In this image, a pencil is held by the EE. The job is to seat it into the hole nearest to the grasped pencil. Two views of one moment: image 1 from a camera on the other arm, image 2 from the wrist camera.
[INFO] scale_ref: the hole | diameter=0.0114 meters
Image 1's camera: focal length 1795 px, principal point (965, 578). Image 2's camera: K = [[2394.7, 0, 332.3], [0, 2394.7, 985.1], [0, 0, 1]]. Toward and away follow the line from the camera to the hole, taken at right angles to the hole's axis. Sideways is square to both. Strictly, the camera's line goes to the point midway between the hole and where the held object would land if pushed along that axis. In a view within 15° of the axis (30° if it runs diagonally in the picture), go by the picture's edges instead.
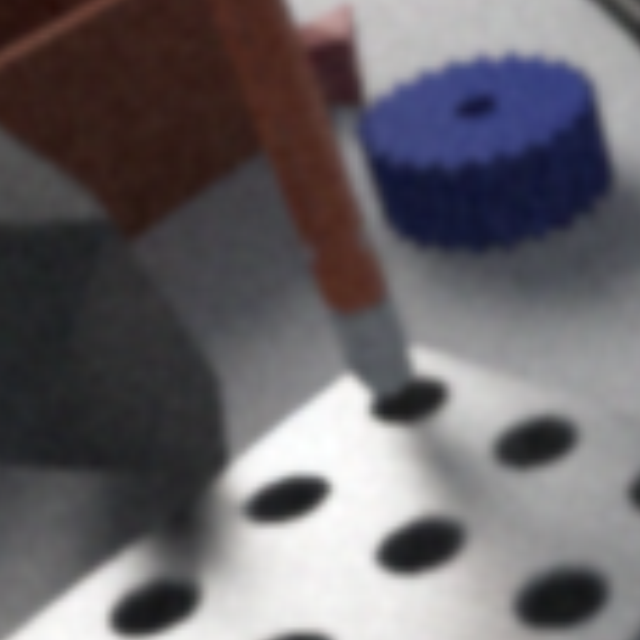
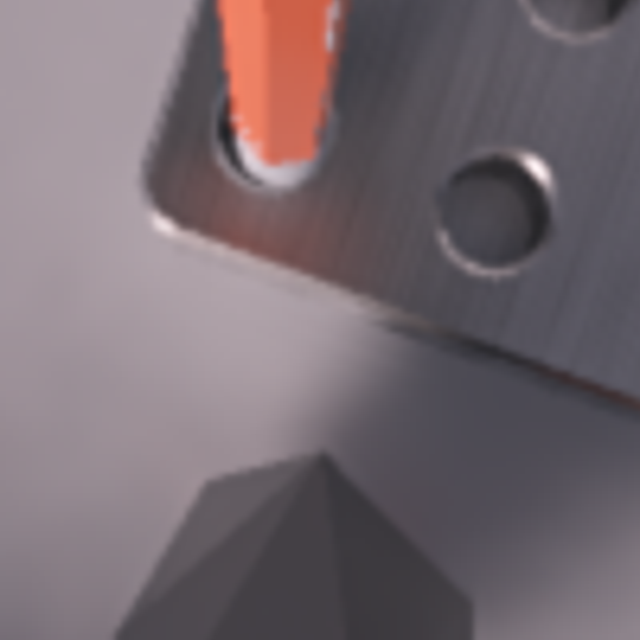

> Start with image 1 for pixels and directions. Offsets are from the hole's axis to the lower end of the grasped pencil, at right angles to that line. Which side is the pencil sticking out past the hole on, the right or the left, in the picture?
left
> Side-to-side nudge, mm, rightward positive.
1.8 mm
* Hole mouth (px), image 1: (408, 400)
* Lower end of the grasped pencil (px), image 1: (387, 379)
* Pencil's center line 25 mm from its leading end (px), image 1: (332, 230)
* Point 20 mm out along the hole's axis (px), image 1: (367, 285)
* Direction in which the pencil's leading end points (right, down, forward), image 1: [0.08, 0.74, 0.67]
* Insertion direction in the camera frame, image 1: [0.08, 0.74, 0.67]
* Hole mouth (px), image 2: (273, 127)
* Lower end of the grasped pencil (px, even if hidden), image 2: (282, 138)
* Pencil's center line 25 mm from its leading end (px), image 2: (283, 104)
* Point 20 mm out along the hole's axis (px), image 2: (273, 100)
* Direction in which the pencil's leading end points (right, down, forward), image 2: [-0.02, -0.22, 0.98]
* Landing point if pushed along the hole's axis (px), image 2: (282, 144)
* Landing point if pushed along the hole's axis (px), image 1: (396, 403)
